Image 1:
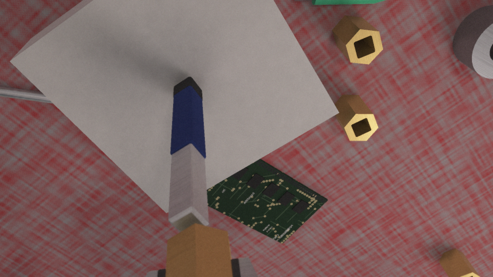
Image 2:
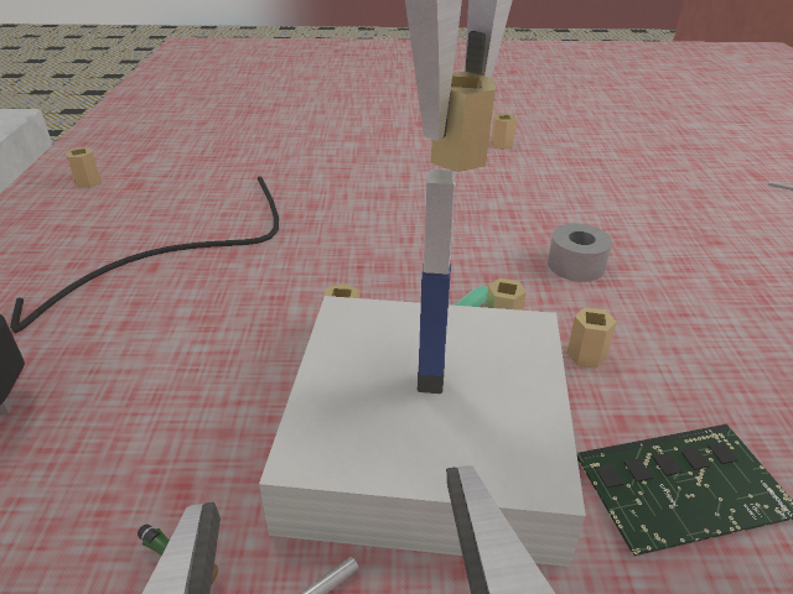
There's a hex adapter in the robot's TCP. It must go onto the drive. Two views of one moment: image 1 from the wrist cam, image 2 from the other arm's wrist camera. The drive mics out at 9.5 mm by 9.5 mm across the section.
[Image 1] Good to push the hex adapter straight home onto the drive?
No. Tilt the hex adapter's tail end 2° towards the camera, pivoting on its leading end. Roll it 3° clockwise, as seen from its tail end. Shift the hex adapter 3 mm left and 4 mm towards the camera. Then push it straight on.
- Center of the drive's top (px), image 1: [188, 224]
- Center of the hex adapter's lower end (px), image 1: [200, 246]
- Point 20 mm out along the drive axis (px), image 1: [188, 275]
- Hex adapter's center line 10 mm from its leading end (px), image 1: [200, 273]
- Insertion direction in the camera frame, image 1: [-0.12, -0.52, 0.84]
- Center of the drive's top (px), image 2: [441, 174]
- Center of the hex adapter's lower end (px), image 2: [457, 158]
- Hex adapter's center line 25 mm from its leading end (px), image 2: [465, 83]
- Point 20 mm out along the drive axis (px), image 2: [444, 116]
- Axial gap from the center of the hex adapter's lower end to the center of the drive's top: 6 mm
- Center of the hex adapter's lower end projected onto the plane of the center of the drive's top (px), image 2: [456, 174]
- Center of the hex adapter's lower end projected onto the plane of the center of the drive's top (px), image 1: [199, 233]
